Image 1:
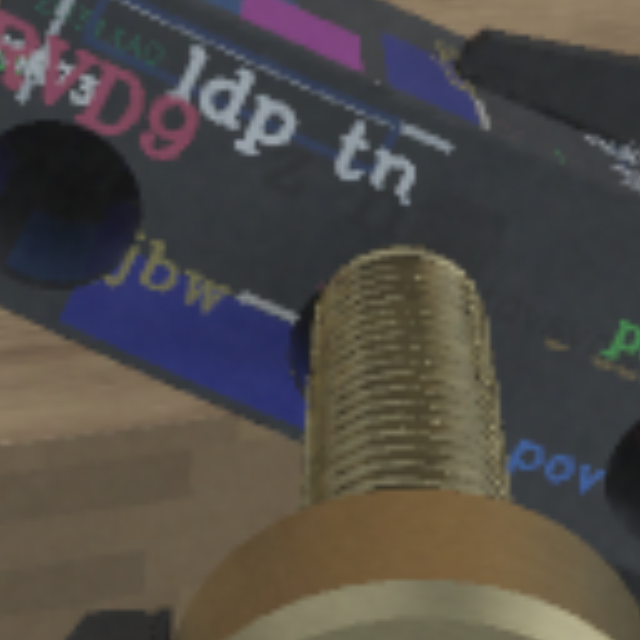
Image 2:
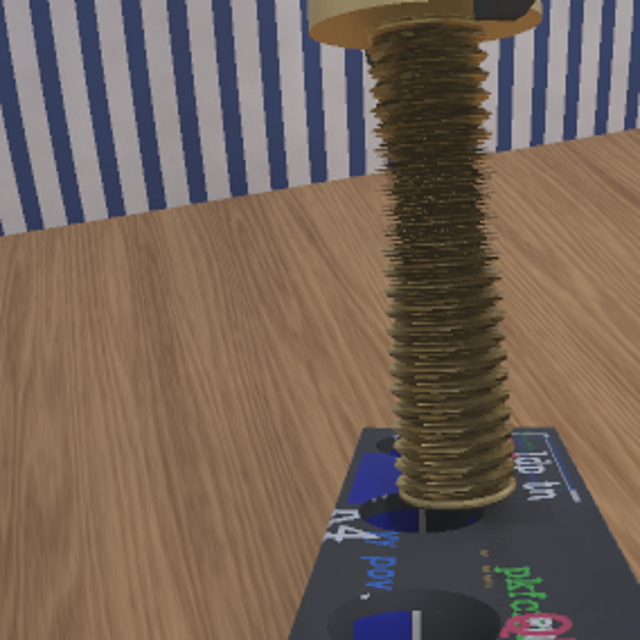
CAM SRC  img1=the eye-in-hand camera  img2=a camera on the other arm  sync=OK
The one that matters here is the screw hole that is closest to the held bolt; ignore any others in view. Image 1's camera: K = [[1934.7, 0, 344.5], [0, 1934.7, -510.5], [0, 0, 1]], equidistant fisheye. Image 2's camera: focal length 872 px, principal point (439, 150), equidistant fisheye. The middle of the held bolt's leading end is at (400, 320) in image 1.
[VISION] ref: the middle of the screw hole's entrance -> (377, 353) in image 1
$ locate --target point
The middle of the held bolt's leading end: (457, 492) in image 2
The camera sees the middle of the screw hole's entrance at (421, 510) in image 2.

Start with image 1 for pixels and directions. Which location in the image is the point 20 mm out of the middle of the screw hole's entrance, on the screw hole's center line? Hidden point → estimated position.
(382, 417)
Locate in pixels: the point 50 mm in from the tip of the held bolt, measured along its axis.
(406, 531)
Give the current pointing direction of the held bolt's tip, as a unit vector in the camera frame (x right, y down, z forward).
[0.01, 0.02, 1.00]
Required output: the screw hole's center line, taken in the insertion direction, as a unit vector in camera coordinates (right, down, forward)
[-0.01, 0.08, 1.00]
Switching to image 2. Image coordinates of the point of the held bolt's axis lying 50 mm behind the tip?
(436, 190)
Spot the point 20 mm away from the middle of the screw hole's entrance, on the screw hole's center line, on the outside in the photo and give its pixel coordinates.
(421, 395)
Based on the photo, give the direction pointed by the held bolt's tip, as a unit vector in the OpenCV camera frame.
[0.07, 1.00, -0.06]
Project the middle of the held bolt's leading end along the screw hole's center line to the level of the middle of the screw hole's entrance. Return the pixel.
(457, 510)
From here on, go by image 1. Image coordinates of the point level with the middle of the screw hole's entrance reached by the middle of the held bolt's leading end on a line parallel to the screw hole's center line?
(398, 311)
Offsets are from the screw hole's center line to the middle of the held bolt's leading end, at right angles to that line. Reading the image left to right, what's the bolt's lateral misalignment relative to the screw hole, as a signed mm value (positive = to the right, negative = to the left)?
+2.9 mm
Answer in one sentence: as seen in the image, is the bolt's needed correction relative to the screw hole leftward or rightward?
Its needed correction is leftward.
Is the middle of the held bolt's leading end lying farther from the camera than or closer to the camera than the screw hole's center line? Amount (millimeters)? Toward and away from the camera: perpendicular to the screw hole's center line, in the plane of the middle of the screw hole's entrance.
Closer, 5.1 mm
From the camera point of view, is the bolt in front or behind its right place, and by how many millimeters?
In front, 5.1 mm
